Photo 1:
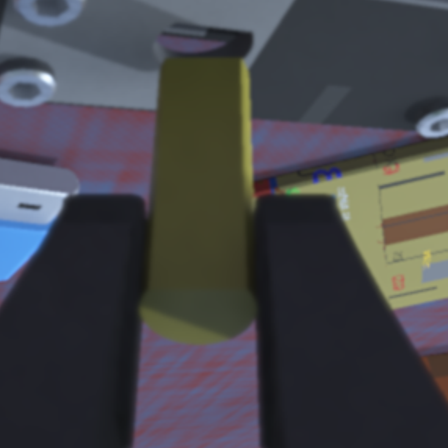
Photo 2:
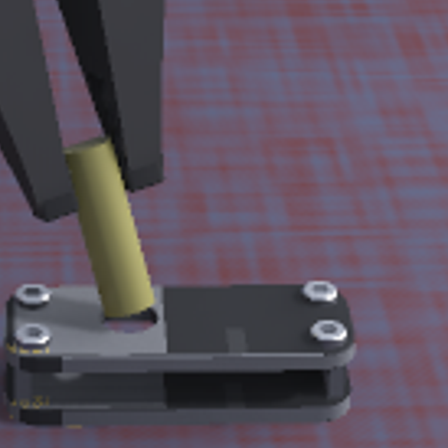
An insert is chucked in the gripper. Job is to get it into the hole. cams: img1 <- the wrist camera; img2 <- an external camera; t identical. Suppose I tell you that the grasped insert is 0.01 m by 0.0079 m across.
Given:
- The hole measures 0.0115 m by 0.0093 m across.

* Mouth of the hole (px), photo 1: [203, 47]
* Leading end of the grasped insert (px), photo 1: [203, 79]
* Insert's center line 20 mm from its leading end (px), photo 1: [200, 205]
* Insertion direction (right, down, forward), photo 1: [-0.15, -0.91, 0.38]
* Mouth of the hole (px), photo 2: [128, 317]
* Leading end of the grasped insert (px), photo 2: [129, 307]
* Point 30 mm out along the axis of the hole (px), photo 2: [130, 179]
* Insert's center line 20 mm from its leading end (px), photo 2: [102, 209]
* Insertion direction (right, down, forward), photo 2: [-0.02, 0.82, 0.57]
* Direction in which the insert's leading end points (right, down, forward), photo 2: [0.25, 0.91, 0.34]
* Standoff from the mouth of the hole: 3 mm
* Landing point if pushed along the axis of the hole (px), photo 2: [129, 321]
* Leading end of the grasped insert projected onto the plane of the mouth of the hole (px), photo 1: [199, 55]
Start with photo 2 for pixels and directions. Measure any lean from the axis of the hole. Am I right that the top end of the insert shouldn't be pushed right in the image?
No
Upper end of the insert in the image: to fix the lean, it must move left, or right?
right
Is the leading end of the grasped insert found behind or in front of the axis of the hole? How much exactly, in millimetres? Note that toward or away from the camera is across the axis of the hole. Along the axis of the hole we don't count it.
2 mm in front
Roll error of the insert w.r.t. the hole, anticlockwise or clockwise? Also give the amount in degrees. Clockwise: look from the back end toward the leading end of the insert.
20° anticlockwise
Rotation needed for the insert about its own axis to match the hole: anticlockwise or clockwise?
Clockwise
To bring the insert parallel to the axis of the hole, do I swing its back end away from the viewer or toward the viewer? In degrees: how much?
15° toward
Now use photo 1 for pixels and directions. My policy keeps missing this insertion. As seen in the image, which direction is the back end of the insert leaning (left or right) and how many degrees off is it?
Left, 7 degrees
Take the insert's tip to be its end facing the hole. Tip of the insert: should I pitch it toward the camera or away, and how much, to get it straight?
Toward, 20°
